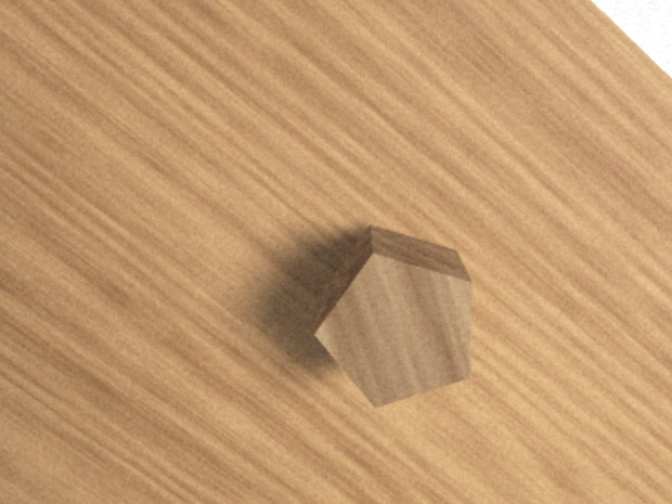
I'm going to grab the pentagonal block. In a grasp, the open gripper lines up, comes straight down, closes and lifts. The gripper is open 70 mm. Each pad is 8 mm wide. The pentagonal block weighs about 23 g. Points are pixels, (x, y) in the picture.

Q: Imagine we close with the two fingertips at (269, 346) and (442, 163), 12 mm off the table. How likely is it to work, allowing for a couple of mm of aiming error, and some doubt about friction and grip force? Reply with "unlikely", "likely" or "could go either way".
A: could go either way
